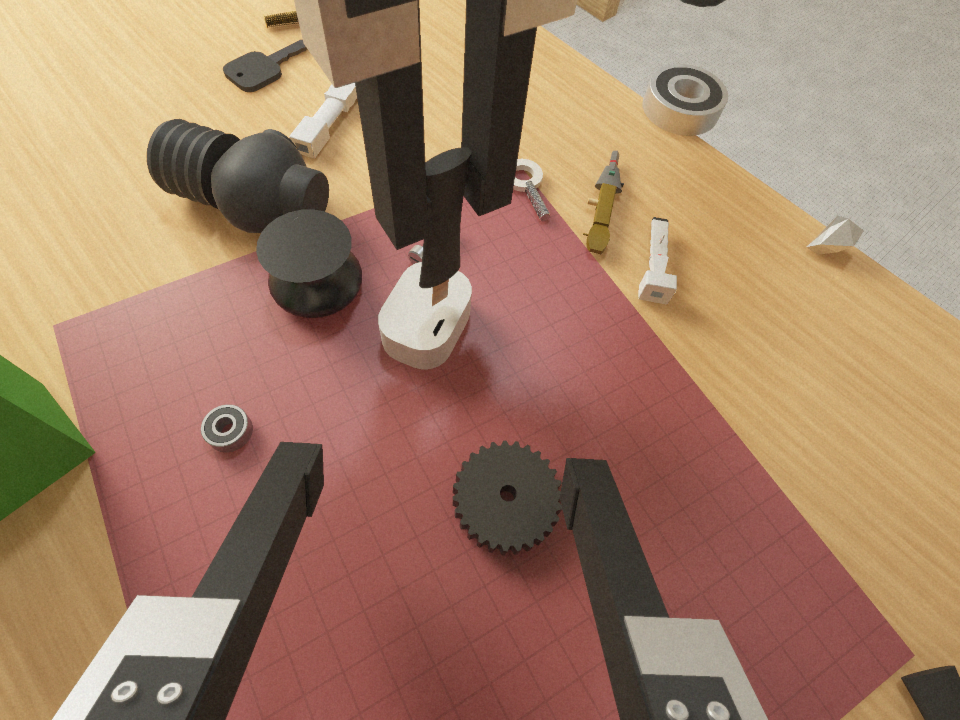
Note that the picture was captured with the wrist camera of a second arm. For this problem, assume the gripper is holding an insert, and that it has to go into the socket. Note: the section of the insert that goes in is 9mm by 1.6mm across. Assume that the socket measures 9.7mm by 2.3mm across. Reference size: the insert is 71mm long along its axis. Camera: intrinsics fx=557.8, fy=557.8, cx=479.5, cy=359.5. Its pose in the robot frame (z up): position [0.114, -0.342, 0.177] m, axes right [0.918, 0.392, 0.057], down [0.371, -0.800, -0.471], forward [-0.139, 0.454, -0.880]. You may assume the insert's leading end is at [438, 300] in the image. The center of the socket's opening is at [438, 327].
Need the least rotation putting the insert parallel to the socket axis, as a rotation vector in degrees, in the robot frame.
[6, 0, 0]
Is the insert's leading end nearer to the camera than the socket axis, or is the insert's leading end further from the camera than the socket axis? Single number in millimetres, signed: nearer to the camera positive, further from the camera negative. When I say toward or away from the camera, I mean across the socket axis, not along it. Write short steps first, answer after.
Tip at [438, 300], socket at [438, 327]
Gap along the axis ≈ 4.9 mm
Pushed straight in, it lands at [438, 306]
Its miss has a component of 20.2 px further from the camera
Scale that way ≈ 1.95 px/mm
Offset = 20.2 / 1.95 = 10.4 mm
Final answer: -10.4
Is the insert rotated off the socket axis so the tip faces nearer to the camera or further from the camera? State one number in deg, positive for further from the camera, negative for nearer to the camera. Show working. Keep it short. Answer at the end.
Tip at [438, 300]
50 mm back along its center line: [443, 211]
If it were straight, that would be at [437, 220]
The difference has a component of 9.3 px further from the camera
At about 2.15 px/mm, that's 9.3 / 2.15 = 4.3 mm
Its rear end leans asin(4.3 / 50) = 5° that way, so its tip points nearer to the camera
Final answer: -5
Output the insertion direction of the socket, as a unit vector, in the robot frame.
[0.00, 0.00, -1.00]
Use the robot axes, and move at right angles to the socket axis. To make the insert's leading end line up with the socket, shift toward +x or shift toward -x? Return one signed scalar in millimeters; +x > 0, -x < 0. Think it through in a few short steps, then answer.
Move to the right ≈ -0.4 mm, along [0.90, 0.44, 0.00]
Move further from the camera ≈ -10.4 mm, along [-0.44, 0.90, 0.00]
x: -0.4 × 0.9 + -10.4 × -0.44 = 4.2 mm
Final answer: 4.2
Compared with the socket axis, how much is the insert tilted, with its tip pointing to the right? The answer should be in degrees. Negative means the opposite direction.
-2
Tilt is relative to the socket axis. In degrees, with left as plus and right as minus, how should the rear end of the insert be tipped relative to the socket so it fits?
+2°
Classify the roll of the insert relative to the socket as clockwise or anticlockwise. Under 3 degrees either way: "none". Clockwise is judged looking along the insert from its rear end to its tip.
clockwise
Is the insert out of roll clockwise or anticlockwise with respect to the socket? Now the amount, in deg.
clockwise, 24 degrees
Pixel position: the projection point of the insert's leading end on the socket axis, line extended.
[438, 321]
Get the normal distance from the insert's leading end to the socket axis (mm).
10.4 mm
